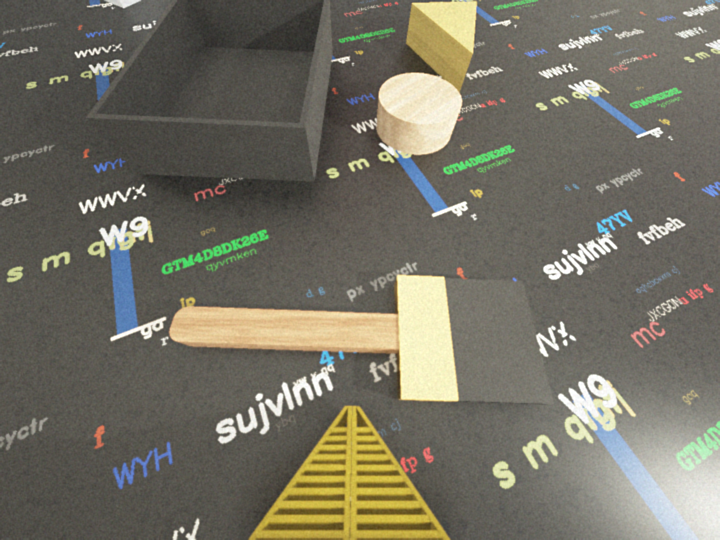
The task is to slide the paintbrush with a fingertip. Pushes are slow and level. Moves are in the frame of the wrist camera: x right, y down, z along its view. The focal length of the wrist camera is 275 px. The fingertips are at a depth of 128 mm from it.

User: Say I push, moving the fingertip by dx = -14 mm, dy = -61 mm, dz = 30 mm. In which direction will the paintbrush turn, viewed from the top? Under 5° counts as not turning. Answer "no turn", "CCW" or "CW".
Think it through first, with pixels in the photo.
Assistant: The push goes from (352, 413) to (329, 279).
In the photo, it goes mostly up.
The center of mass is at (402, 334).
The push's line passes left of the center of mass.
Pushing up, left of the center of mass, turns it clockwise.
Answer: CW

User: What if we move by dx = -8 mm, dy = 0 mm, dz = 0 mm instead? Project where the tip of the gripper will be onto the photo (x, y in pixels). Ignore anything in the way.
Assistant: (333, 413)

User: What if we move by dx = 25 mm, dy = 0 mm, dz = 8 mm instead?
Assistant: (402, 404)
